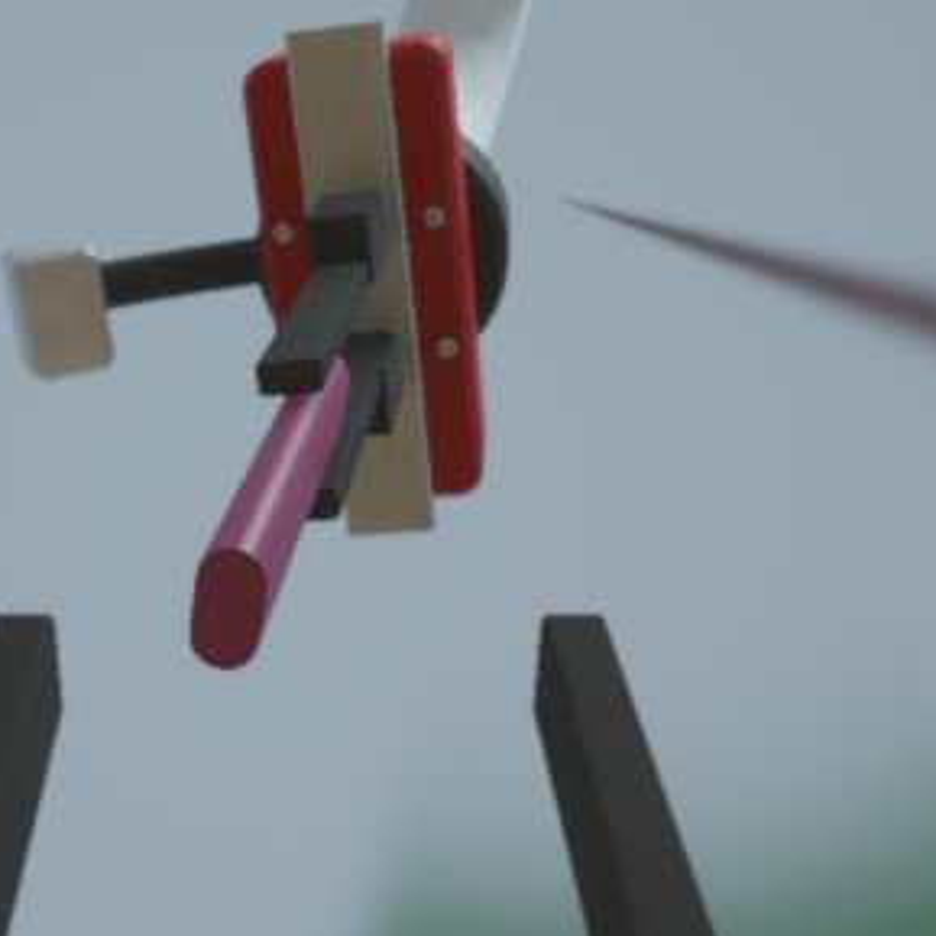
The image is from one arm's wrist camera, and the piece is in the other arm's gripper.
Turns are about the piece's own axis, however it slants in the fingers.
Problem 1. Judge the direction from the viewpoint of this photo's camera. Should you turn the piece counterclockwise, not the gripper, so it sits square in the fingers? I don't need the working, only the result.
yes
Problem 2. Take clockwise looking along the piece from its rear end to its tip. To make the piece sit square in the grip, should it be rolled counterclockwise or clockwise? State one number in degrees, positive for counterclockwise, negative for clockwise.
-15
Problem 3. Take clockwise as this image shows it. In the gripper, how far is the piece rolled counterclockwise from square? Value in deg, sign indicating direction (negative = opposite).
-15
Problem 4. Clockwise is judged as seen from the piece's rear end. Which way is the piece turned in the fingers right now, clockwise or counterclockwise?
counterclockwise
